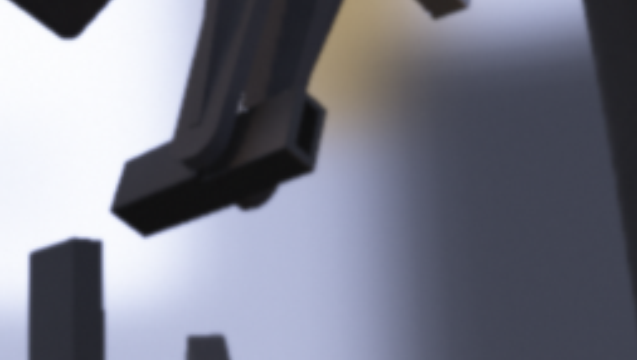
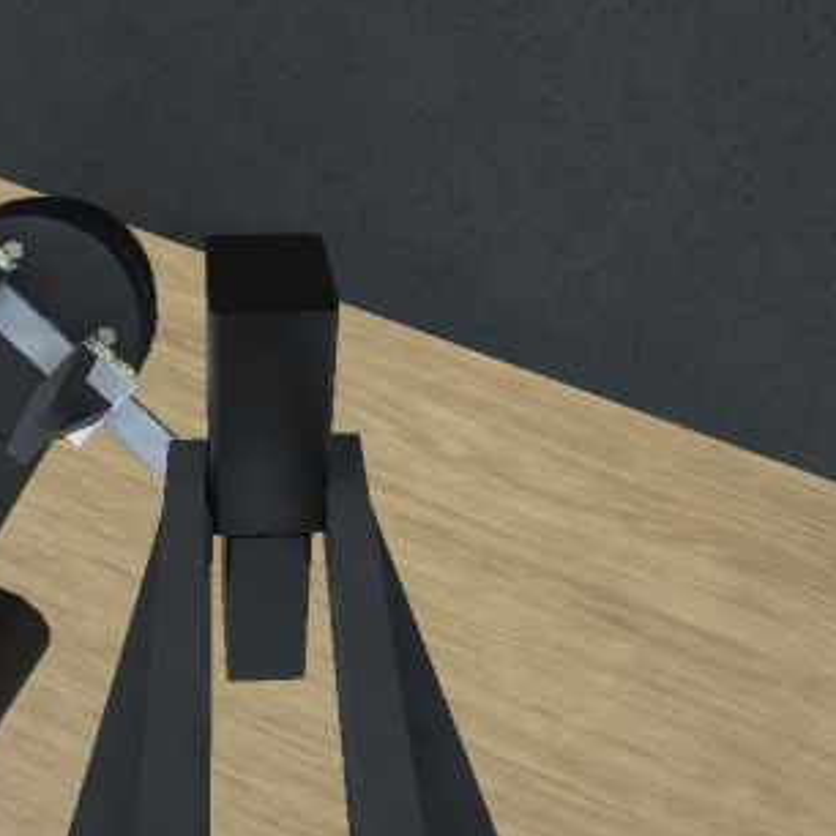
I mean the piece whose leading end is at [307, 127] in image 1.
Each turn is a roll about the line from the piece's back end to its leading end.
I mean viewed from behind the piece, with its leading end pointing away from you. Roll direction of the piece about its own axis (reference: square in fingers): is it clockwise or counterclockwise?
Counterclockwise
